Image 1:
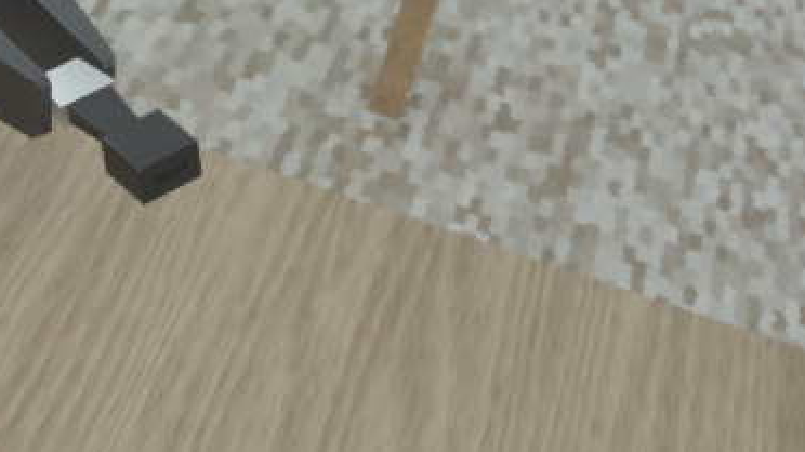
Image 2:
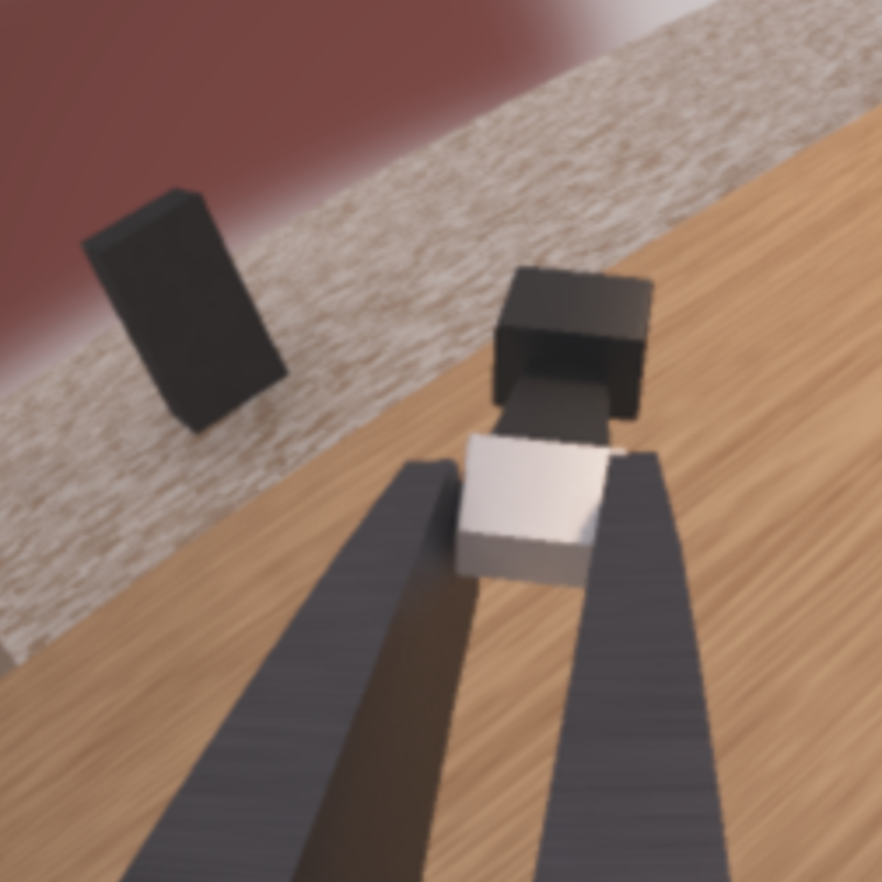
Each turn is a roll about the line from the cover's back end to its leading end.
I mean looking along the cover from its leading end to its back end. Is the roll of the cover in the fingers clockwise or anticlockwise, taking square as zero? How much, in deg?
Anticlockwise, 10°
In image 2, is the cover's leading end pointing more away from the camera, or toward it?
Away
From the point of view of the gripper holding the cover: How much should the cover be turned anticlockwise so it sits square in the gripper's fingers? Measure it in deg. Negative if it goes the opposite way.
10
